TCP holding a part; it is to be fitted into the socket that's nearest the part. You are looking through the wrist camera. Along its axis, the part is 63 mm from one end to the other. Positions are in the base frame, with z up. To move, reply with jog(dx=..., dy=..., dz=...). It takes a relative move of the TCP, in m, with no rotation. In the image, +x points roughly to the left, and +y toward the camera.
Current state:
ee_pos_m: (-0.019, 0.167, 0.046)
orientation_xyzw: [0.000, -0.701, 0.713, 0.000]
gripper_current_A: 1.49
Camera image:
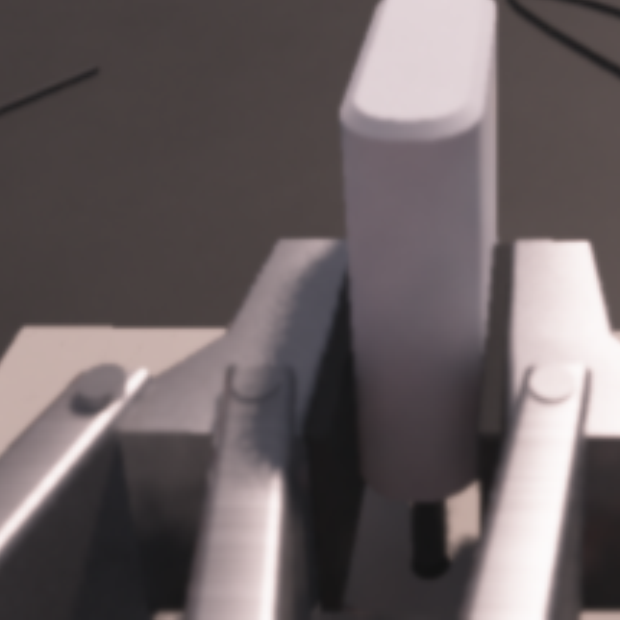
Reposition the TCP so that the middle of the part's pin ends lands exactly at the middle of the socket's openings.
jog(dx=0.000, dy=0.000, dz=-0.002)
